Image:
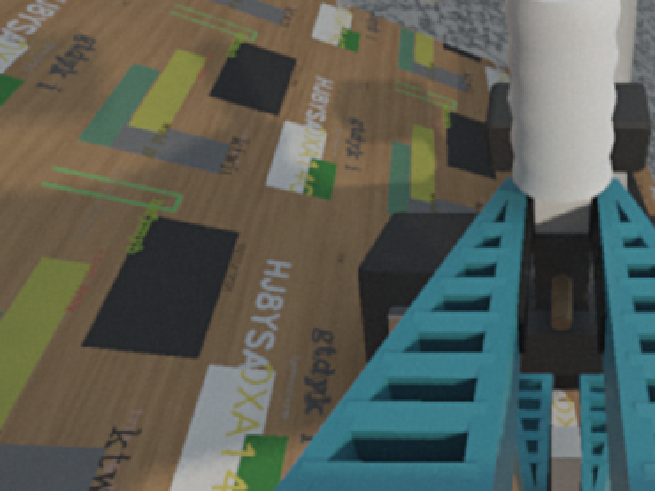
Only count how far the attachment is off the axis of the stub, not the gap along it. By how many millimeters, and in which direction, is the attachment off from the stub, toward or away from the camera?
1 mm toward the camera
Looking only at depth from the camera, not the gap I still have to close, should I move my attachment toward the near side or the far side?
Toward the far side.
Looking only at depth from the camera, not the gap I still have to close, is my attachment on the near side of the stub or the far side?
It's on the near side.
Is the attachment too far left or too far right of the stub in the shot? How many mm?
Left, 1 mm
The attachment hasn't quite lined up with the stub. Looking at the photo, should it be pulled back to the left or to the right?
It should be pulled back to the right.
